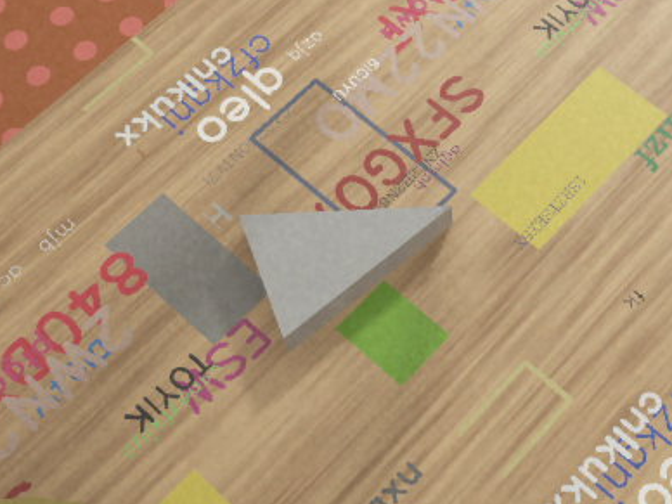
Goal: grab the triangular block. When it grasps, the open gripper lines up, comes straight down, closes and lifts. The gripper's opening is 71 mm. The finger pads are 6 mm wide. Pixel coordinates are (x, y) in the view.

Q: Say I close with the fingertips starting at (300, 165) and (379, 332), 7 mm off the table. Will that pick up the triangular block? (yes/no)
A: yes
